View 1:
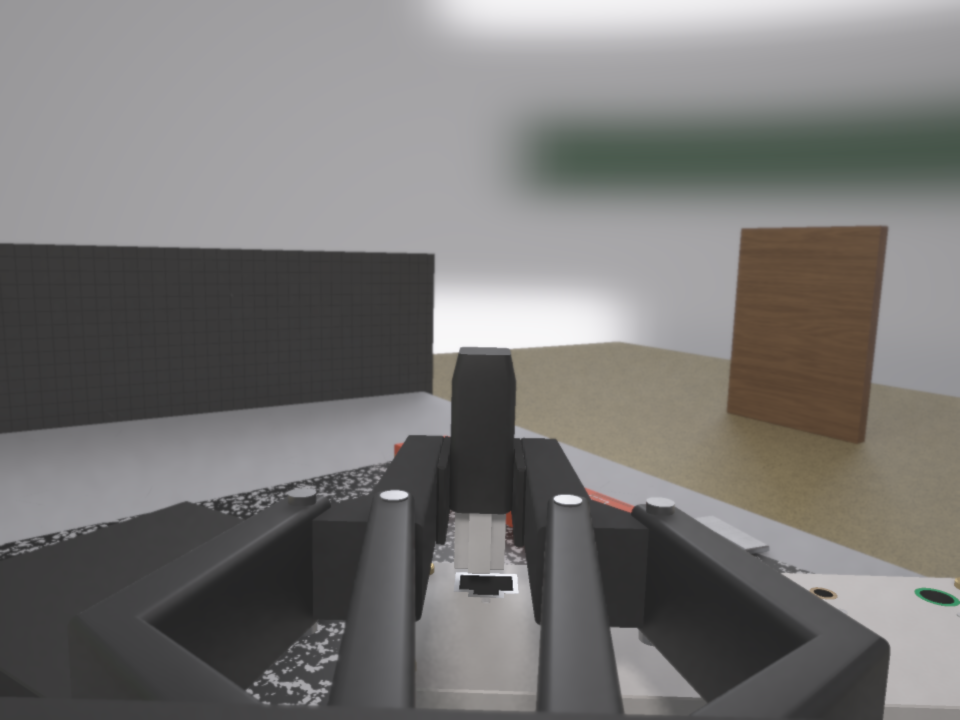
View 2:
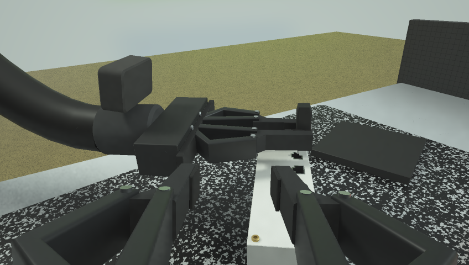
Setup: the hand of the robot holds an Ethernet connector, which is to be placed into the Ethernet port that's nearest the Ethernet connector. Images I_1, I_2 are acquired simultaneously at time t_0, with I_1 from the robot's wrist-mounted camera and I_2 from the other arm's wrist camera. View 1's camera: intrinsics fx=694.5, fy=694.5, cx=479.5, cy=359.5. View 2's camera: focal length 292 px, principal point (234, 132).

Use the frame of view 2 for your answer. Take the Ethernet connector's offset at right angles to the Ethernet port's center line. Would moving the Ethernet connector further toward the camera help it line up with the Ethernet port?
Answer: Yes
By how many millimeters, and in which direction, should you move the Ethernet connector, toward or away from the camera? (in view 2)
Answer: 2.2 mm toward the camera
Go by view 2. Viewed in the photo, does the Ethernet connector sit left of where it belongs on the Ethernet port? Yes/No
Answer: No
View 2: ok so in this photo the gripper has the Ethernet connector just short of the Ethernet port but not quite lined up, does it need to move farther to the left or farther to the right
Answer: farther to the left
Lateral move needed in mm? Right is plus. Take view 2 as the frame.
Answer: -4.3 mm
